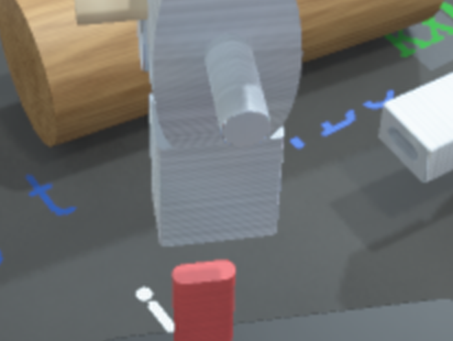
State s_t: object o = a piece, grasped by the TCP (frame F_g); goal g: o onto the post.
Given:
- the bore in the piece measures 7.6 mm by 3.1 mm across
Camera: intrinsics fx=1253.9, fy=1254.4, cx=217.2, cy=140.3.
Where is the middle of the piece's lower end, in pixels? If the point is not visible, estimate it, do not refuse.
(213, 214)

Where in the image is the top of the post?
(204, 272)

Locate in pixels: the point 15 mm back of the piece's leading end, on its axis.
(215, 113)

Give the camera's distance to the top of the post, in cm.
14.3 cm

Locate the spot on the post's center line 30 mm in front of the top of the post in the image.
(206, 78)

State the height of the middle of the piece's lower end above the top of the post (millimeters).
12

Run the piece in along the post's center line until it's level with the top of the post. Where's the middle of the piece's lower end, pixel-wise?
(212, 282)

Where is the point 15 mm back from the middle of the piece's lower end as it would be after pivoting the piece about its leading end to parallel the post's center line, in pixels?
(215, 113)

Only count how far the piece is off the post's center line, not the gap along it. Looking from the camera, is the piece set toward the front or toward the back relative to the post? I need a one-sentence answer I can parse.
It is set toward the front.

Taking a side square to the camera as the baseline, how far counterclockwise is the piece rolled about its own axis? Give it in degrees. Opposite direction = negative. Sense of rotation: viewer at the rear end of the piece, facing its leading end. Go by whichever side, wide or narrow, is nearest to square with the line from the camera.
10

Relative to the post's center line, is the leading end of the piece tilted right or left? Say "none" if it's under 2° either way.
none

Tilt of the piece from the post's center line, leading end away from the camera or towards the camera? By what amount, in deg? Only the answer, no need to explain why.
0°
